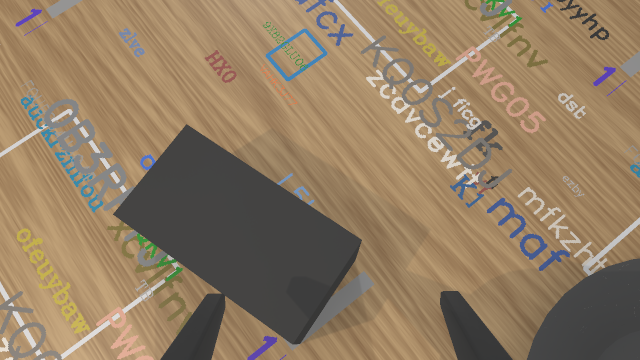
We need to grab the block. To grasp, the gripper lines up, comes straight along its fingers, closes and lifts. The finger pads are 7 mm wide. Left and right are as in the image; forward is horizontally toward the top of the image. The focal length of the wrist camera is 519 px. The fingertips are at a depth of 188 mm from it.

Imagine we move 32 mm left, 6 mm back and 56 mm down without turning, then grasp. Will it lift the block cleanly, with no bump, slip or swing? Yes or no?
No

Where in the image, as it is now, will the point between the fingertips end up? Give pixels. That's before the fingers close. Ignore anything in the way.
(263, 321)

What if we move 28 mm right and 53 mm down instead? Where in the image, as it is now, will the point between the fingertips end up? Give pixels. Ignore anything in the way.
(392, 308)

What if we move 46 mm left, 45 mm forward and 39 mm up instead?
(188, 145)
